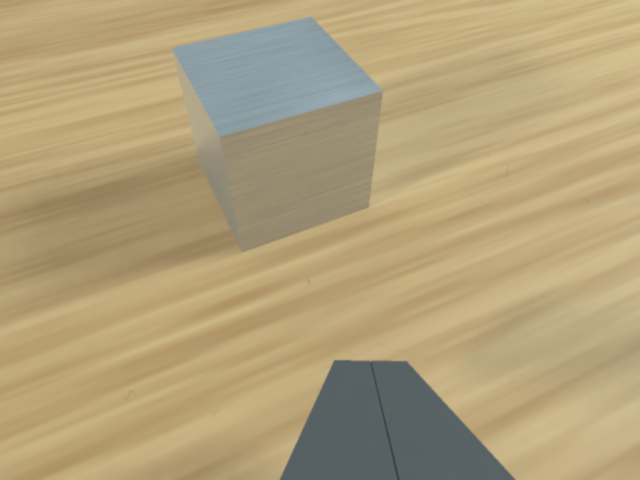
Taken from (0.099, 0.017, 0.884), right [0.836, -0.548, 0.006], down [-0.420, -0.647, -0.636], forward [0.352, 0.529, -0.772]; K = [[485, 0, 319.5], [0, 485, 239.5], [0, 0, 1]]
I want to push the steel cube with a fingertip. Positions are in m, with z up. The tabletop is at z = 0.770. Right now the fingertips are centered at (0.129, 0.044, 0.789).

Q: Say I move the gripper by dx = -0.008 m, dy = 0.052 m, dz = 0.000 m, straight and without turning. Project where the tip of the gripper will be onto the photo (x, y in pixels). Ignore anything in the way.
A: (219, 238)

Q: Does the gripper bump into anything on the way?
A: No.

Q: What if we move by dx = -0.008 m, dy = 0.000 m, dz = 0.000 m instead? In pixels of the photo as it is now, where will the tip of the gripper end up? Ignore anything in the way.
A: (335, 406)
